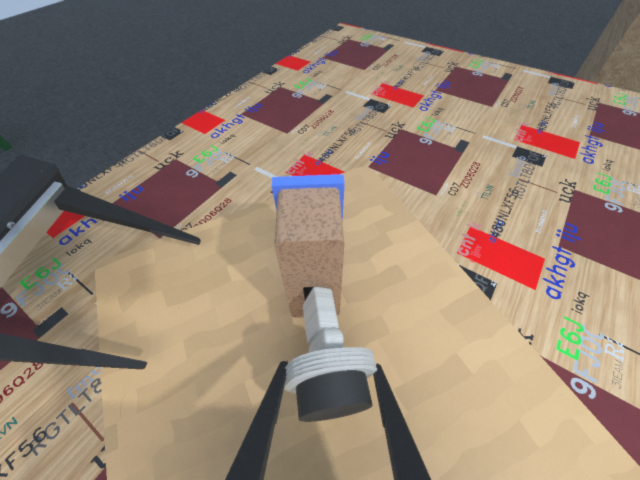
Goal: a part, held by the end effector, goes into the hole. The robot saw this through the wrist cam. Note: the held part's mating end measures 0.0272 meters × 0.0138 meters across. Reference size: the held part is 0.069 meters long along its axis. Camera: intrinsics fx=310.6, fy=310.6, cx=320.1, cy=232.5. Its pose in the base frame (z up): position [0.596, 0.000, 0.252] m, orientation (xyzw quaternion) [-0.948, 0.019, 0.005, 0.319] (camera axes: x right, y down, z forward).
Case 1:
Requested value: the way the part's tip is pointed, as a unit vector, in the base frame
[-0.12, 0.99, 0.00]
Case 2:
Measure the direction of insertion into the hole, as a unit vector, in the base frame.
[0.00, 1.00, 0.00]
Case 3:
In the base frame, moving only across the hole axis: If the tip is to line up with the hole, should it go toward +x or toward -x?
-x
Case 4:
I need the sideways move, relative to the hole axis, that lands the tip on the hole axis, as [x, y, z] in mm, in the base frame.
[-2.2, 0.0, -8.3]
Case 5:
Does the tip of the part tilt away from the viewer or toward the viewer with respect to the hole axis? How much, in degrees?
0 deg
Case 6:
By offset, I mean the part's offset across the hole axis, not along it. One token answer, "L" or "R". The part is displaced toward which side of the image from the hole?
R
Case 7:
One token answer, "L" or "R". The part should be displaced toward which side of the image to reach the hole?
L
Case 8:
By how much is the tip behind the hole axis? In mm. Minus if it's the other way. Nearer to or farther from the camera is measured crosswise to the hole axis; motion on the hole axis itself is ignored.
-8.4
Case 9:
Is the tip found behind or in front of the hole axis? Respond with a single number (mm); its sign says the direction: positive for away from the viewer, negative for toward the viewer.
-8.4
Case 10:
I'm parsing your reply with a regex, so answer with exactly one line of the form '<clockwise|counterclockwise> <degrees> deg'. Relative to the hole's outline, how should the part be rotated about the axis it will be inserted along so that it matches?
counterclockwise 20 deg
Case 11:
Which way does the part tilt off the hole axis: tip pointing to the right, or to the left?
Left
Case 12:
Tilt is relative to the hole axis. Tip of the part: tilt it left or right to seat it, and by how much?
Right by 7°
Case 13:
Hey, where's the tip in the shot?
(317, 296)
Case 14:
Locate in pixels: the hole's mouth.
(314, 295)
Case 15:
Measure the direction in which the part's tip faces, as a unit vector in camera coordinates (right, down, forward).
[-0.15, -0.78, 0.60]
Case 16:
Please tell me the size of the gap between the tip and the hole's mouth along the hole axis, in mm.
4.5 mm
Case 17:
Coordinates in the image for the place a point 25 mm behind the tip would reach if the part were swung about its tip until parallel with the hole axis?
(318, 333)
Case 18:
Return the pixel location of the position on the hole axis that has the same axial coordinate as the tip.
(314, 301)
